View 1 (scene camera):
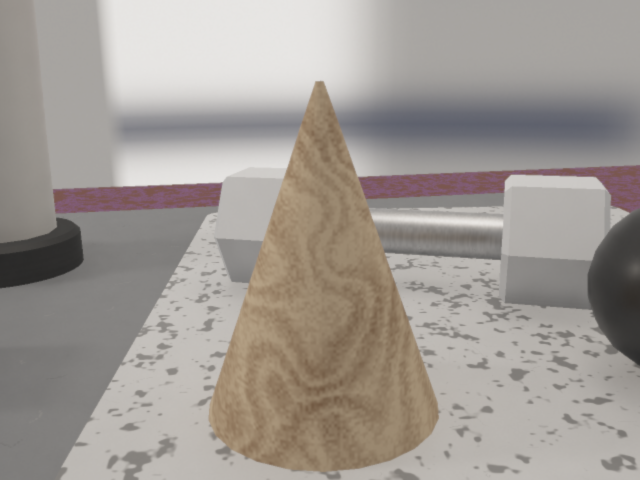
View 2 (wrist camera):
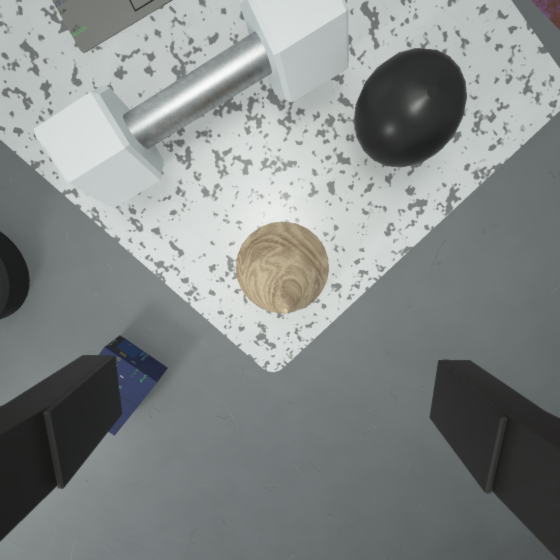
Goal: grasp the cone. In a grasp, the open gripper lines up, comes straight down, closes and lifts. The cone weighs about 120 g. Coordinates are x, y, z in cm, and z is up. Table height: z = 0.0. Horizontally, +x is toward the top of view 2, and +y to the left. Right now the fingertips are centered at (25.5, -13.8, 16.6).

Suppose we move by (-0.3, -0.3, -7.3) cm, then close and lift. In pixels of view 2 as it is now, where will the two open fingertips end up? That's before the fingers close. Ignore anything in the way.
(196, 314) and (370, 317)

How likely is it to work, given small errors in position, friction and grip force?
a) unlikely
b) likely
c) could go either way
b

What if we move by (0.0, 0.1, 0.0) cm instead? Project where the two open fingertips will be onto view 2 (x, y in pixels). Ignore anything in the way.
(115, 386) and (429, 390)

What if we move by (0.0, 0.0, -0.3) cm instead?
(125, 379) and (427, 383)

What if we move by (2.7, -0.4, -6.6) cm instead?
(189, 264) and (380, 267)

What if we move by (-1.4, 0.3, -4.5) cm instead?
(168, 357) and (373, 360)

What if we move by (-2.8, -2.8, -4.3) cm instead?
(233, 385) and (438, 387)

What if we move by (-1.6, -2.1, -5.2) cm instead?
(221, 352) and (416, 355)

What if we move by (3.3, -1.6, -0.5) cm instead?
(168, 278) and (489, 283)
